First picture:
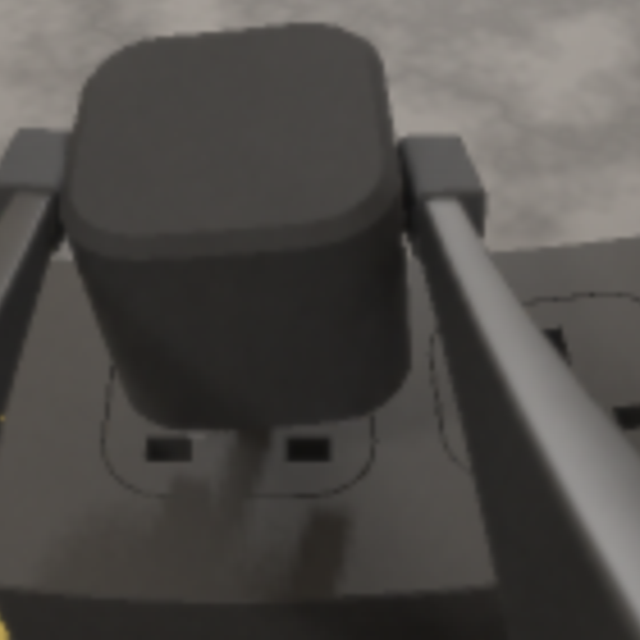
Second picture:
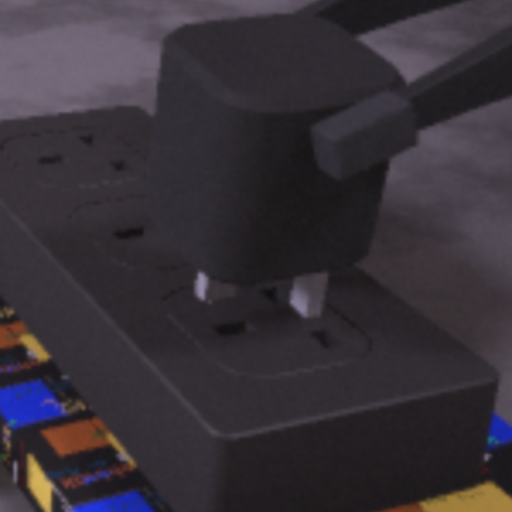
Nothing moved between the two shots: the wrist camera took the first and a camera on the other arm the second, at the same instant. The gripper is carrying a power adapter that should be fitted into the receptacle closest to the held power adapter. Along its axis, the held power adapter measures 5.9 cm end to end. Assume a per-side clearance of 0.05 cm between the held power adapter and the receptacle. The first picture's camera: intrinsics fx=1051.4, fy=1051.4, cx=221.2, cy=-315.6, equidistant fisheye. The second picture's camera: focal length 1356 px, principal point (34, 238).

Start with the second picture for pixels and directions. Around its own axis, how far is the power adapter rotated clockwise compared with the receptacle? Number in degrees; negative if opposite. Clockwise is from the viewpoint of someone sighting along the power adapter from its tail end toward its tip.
0.3
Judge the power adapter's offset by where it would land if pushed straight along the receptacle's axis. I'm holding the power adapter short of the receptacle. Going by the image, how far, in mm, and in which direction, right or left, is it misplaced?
5.1 mm, left
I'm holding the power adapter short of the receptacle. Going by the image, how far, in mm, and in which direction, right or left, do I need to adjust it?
5.1 mm, right
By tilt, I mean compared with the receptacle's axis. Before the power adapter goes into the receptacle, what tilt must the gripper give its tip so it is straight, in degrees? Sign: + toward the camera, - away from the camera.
+6.1°
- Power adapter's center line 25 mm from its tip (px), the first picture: (259, 284)
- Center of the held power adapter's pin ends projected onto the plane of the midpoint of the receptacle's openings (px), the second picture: (242, 311)
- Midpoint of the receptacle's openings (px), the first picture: (239, 402)
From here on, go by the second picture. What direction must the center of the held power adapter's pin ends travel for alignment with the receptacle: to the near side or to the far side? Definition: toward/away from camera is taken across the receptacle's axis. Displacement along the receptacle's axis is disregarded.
Near side
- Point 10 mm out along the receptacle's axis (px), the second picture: (267, 283)
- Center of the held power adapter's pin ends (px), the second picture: (244, 290)
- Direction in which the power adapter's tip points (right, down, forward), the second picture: [-0.06, 0.85, 0.53]
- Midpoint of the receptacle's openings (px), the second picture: (263, 322)
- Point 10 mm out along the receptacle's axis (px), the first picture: (238, 370)
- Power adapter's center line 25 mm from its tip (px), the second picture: (259, 196)
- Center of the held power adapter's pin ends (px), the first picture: (278, 375)
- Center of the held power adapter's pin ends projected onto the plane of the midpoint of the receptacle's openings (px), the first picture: (277, 393)
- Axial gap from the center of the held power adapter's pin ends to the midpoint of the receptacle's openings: 5.4 mm
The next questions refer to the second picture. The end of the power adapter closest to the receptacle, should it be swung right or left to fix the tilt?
It should be swung right.
